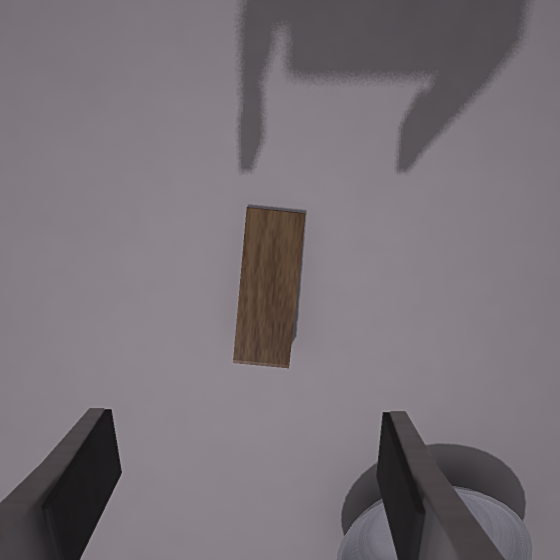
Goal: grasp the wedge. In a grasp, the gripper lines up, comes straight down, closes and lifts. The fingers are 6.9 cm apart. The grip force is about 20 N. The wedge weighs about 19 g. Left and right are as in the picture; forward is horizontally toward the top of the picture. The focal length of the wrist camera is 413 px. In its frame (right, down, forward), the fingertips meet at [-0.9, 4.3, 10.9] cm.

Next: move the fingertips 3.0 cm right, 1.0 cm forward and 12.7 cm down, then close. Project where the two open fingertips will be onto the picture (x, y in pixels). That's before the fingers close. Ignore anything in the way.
[260, 263] and [387, 264]

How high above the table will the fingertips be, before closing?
0.6 cm

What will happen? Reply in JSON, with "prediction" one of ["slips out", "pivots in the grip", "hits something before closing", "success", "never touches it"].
{"prediction": "hits something before closing"}

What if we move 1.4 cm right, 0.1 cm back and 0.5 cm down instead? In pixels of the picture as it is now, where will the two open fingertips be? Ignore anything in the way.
[174, 432] and [424, 435]

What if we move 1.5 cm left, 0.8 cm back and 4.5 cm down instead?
[126, 371] and [310, 373]

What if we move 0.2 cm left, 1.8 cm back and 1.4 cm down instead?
[135, 455] and [357, 458]

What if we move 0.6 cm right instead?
[141, 441] and [403, 444]
